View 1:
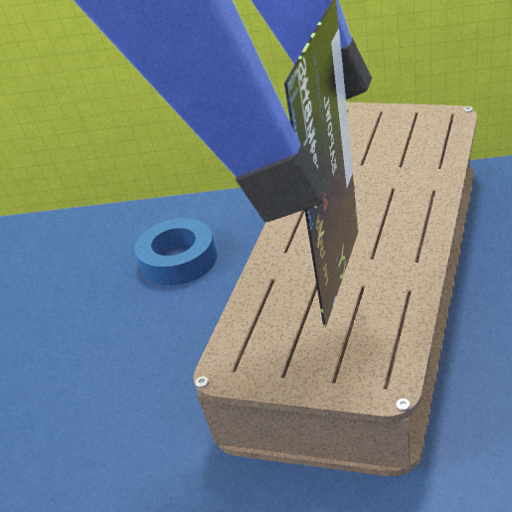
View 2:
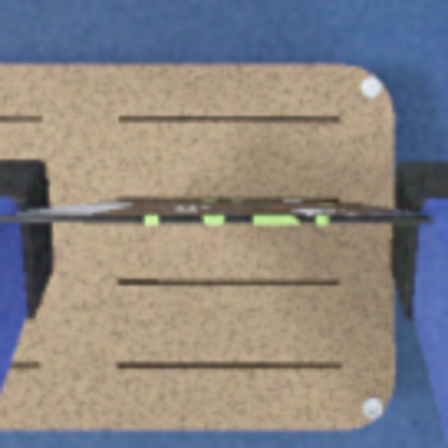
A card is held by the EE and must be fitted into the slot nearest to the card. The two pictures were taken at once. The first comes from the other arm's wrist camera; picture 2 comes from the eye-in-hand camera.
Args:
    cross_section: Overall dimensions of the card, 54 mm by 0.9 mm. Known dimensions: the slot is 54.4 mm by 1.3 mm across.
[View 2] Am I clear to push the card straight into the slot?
Yes. It's lined up and straight, so guide it straight in.
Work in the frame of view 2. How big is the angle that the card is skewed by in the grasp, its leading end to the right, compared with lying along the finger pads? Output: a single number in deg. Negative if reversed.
0
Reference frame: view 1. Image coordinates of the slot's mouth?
(349, 331)
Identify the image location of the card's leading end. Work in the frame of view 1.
(342, 277)
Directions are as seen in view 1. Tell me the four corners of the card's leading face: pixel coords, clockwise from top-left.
(355, 234), (357, 234), (326, 325), (324, 325)
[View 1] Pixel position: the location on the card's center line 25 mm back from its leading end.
(335, 220)
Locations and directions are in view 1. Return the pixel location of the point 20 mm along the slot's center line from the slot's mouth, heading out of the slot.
(344, 293)
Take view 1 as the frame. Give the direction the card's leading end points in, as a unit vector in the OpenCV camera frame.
[0.08, 0.65, 0.75]
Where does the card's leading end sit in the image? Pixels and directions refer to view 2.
(227, 203)
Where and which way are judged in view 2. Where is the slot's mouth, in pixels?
(229, 200)
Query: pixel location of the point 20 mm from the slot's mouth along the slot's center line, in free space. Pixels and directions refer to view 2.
(228, 201)
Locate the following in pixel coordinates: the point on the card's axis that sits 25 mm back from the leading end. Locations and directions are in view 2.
(225, 206)
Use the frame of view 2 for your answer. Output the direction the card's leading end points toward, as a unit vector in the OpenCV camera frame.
[-0.01, 0.05, 1.00]
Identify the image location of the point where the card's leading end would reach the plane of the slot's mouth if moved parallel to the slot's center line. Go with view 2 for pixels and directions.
(229, 201)
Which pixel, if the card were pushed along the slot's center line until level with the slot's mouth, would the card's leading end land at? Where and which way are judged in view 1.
(348, 331)
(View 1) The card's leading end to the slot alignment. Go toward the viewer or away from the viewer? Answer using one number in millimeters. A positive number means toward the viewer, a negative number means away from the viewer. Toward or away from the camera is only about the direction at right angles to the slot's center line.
0
